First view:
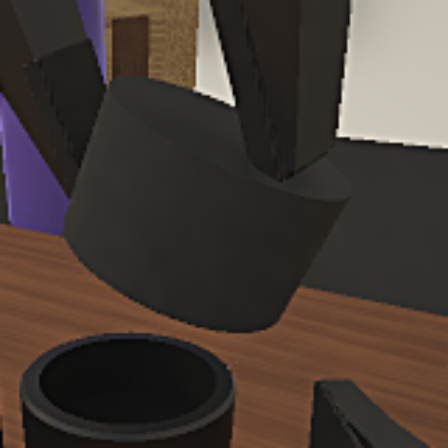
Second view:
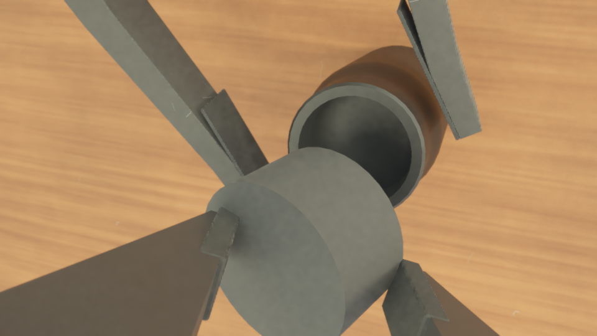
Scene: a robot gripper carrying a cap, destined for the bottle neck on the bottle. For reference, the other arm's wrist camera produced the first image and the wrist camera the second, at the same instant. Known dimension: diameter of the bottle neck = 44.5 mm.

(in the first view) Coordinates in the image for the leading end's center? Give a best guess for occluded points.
(174, 264)

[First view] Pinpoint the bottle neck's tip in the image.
(127, 377)

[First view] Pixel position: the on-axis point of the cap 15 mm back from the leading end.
(204, 196)

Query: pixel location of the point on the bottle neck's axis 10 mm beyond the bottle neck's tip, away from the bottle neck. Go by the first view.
(127, 332)

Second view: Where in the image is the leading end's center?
(330, 225)

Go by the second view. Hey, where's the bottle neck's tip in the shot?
(353, 153)

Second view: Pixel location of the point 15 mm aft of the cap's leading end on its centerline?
(297, 248)

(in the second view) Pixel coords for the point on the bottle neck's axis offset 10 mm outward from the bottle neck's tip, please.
(345, 162)

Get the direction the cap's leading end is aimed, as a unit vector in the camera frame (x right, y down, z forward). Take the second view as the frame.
[0.63, -0.34, 0.70]

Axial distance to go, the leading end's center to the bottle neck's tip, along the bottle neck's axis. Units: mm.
18.9 mm

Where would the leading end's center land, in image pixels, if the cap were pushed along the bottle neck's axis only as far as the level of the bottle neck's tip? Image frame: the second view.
(345, 201)

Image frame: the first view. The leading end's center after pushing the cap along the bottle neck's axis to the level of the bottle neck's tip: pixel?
(171, 346)

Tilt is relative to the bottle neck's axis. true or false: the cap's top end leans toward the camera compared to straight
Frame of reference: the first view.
true

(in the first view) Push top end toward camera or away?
away

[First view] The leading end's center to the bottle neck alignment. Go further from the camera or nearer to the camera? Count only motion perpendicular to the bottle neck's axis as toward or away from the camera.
Nearer

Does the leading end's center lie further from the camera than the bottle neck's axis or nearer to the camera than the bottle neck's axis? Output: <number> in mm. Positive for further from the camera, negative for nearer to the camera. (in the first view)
14.2

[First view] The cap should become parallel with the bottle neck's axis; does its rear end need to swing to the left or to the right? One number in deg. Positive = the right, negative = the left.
-21

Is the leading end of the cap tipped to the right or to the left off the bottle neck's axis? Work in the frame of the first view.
Left
